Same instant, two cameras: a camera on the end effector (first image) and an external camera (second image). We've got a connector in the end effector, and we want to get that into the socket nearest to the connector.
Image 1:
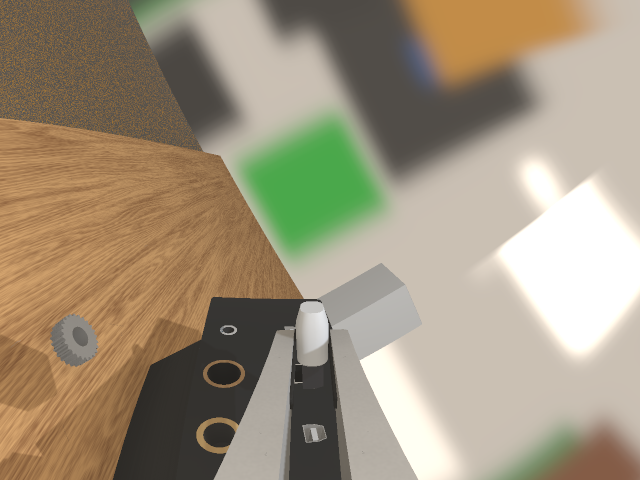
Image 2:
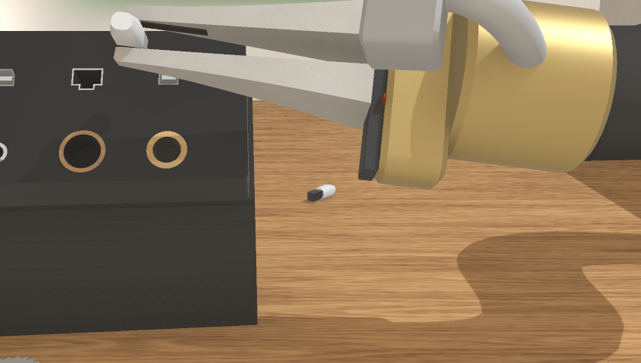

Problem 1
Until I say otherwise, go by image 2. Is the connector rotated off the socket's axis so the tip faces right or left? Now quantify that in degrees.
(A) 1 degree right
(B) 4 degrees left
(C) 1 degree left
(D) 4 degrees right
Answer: D
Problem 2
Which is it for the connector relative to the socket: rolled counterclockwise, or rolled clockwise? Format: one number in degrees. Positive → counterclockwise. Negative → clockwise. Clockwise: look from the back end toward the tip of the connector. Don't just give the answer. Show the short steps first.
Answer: Across its tip, its midline runs from (130, 54) to (149, 57)
Matched to the socket, that would run from (130, 56) to (149, 55)
So it's rolled about 9° clockwise
So: -9
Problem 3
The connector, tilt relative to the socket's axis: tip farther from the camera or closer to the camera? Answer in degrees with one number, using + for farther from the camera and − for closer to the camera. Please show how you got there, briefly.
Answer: If it were straight, the connector would be seen about 31° from end-on
It's seen about 27° from end-on
Its back end leans 31 - 27 = 4° closer to the camera, so its tip points farther from the camera
So: 4
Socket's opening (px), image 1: (314, 432)
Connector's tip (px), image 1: (313, 382)
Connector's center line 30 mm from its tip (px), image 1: (311, 312)
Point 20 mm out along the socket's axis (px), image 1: (320, 399)
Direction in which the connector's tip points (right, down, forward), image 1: [0.00, 0.96, 0.27]
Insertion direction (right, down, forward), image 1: [-0.10, 0.95, 0.29]
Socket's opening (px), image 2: (168, 76)
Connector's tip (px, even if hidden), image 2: (140, 56)
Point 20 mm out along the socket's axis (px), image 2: (162, 54)
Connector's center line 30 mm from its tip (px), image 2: (123, 23)
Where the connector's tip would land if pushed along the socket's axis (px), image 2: (147, 78)
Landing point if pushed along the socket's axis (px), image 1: (308, 415)
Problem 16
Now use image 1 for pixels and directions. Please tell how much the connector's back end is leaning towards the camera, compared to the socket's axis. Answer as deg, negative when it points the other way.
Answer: -1
